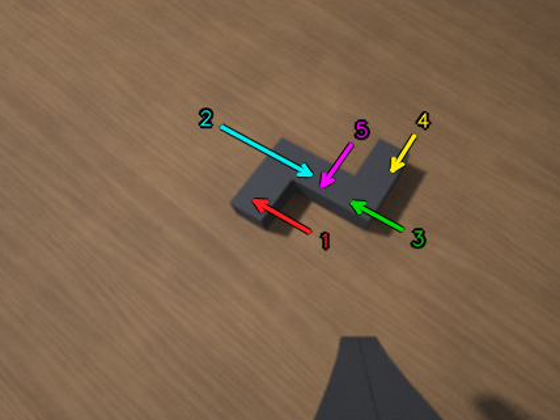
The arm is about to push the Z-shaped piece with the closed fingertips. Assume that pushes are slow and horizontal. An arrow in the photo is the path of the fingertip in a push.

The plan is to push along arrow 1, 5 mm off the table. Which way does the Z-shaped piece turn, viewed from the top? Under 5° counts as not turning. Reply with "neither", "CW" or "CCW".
CW
